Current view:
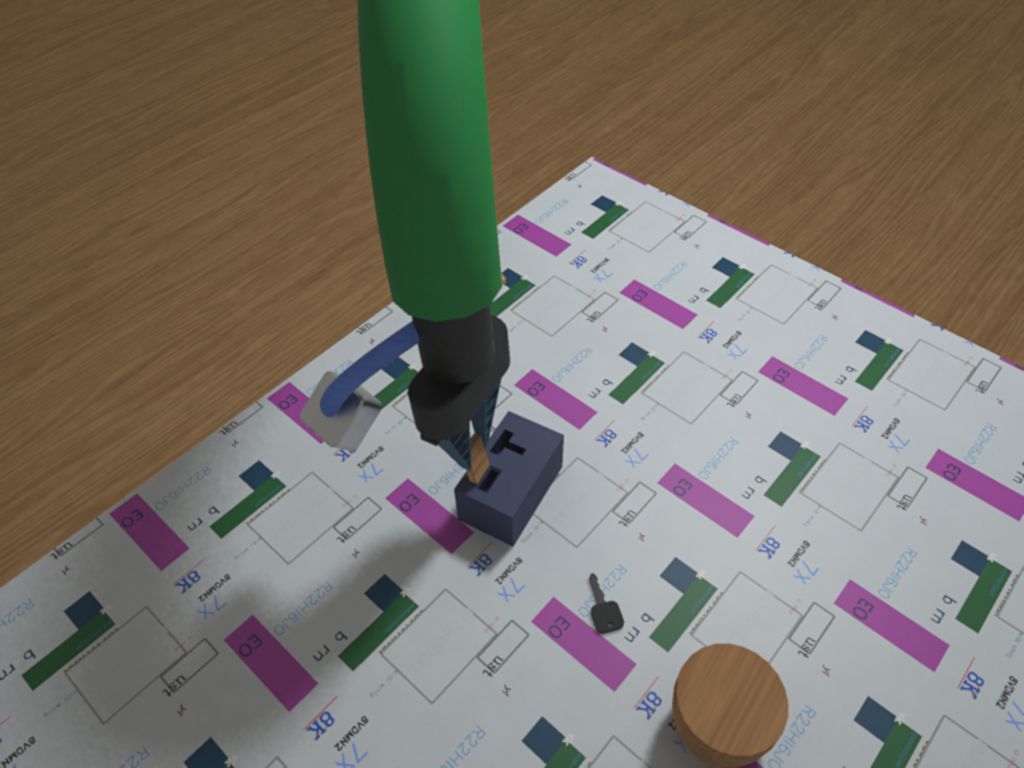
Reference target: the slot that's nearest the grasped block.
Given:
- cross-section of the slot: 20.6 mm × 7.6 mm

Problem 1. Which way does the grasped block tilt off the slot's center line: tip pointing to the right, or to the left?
right
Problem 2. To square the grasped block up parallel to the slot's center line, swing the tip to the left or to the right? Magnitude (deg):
left, 8 degrees
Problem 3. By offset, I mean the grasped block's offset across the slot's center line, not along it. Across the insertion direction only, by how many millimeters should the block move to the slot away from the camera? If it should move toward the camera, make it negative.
-5 mm
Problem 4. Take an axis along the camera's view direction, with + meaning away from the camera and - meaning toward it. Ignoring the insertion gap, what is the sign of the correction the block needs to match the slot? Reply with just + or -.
-
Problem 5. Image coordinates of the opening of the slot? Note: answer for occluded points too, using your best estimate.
x=488, y=479
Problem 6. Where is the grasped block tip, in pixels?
x=480, y=472
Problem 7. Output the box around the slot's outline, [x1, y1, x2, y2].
[477, 467, 499, 491]
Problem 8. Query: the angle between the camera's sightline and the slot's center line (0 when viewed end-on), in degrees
33 degrees
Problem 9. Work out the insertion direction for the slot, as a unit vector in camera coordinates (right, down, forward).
[0.02, 0.64, 0.77]
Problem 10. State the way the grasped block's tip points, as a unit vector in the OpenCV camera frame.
[0.15, 0.63, 0.77]
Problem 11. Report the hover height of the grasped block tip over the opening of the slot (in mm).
3 mm
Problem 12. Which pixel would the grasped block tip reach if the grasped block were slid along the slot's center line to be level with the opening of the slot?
x=480, y=474
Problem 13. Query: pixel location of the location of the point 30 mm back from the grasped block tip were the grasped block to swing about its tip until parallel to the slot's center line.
x=478, y=451
